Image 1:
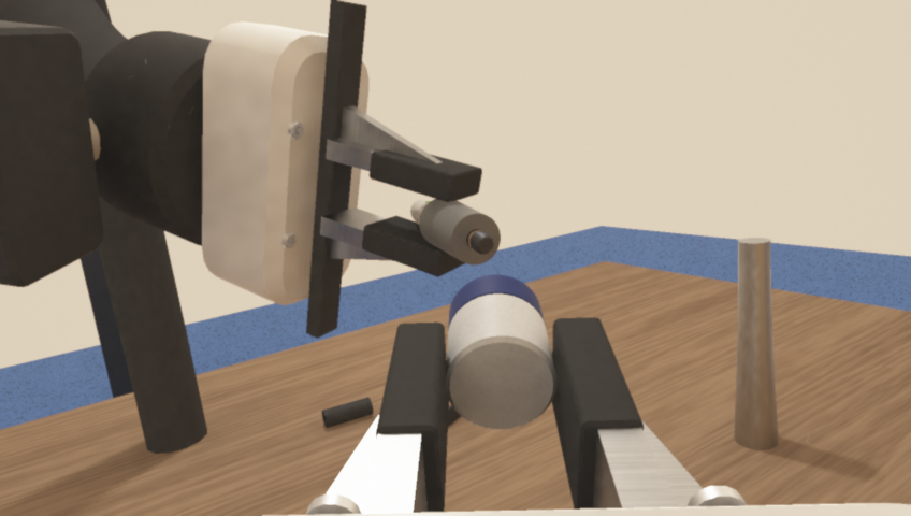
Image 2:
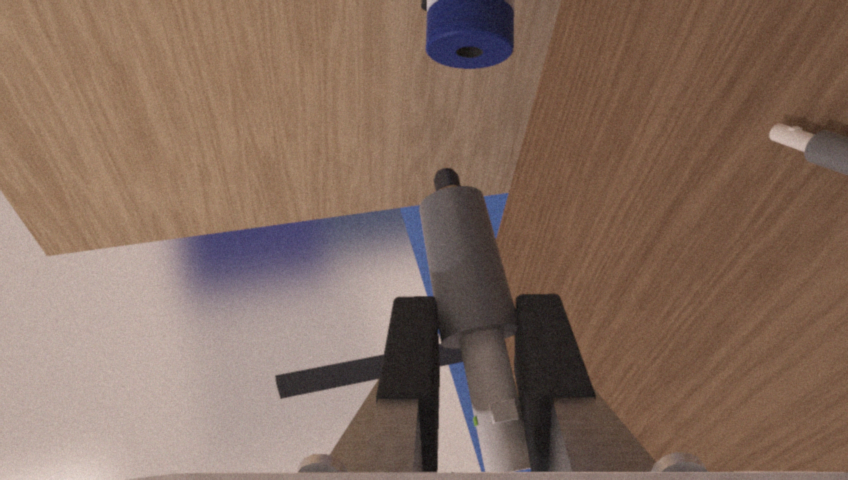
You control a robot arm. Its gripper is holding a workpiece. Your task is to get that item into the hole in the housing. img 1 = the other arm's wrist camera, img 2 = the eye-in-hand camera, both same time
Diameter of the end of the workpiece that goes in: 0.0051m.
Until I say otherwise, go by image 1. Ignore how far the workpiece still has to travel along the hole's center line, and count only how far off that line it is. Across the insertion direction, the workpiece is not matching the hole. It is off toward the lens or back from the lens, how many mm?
Toward the lens, 5 mm.
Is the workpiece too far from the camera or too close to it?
Too close to the camera, by 5 mm.
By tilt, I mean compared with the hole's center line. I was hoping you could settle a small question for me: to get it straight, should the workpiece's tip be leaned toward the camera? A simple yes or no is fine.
No
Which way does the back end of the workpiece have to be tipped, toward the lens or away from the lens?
Toward the lens
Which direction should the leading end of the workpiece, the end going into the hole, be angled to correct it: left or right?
left
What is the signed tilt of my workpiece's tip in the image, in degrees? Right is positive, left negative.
20.1°
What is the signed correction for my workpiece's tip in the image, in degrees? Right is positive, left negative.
-20.1°
